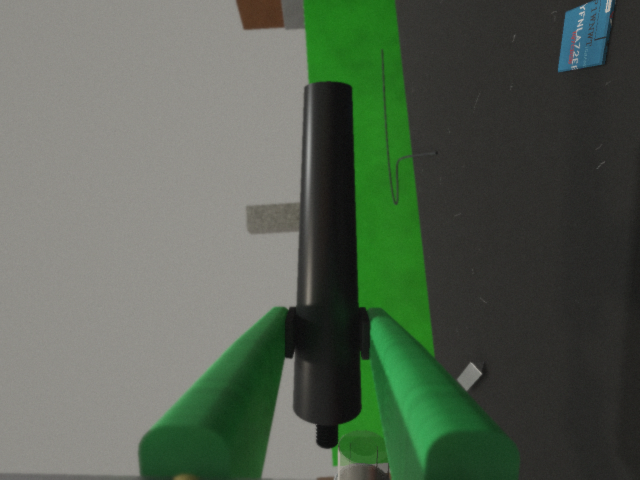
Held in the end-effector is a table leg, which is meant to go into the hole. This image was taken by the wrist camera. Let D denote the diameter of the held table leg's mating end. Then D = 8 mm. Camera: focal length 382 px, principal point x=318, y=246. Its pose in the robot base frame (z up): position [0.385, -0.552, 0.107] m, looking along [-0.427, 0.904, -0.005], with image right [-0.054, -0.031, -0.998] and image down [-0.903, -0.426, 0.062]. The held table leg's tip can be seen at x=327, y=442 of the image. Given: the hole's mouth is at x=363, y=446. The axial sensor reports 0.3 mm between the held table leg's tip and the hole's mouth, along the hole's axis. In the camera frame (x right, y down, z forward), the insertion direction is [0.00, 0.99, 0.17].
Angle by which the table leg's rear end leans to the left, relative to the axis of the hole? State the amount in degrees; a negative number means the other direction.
0

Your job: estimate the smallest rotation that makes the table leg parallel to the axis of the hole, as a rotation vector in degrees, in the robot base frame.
[0, 0, -3]

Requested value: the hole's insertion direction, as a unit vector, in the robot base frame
[-0.96, -0.26, 0.06]

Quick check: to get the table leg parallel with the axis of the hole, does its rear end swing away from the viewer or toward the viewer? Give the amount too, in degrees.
3° toward

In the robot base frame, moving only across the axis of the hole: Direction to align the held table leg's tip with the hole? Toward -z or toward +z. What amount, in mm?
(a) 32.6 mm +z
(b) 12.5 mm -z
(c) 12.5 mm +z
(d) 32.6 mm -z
b

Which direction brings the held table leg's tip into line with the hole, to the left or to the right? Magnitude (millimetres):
12.7 mm right

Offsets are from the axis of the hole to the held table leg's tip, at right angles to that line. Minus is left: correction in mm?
12.7 mm

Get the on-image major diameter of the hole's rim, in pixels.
28

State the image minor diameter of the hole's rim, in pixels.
19

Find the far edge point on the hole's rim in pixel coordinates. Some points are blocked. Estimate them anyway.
x=363, y=436

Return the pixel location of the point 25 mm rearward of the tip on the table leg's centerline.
x=327, y=373

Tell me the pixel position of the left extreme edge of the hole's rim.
x=349, y=445

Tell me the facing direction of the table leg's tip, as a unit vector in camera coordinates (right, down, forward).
[0.00, 0.99, 0.13]

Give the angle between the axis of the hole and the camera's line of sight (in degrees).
53

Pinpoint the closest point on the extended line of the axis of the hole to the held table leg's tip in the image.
x=363, y=445

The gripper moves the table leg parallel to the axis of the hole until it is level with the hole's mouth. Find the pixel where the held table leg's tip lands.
x=327, y=442

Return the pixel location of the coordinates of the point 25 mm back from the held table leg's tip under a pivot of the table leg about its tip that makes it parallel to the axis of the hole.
x=327, y=375
